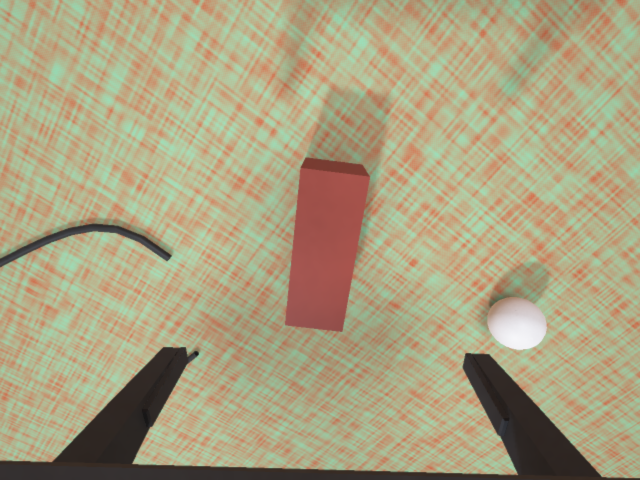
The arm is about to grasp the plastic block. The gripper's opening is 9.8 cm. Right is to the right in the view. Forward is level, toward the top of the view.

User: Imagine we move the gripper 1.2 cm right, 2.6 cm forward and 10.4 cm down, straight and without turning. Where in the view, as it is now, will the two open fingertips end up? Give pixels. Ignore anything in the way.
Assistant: (267, 205) and (425, 207)

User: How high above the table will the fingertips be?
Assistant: -0.9 cm

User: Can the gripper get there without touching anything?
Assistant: No

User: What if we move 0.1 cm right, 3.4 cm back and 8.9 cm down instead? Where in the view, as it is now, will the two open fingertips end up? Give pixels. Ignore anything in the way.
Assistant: (251, 300) and (402, 303)

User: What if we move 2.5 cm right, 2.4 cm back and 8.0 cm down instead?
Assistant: (285, 294) and (446, 297)
